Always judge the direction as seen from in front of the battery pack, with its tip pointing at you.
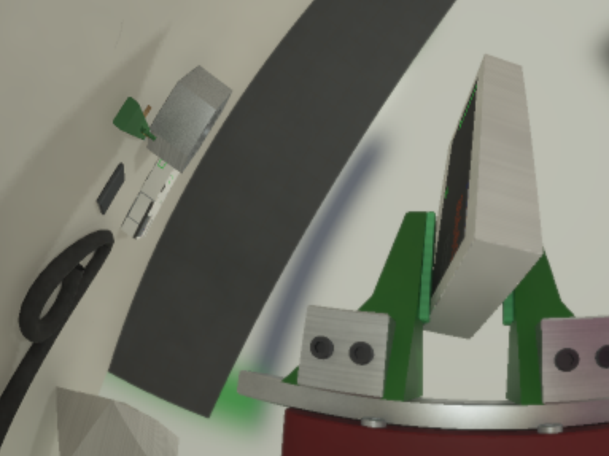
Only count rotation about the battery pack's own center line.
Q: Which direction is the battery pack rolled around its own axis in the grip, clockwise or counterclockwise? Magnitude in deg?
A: counterclockwise, 18°
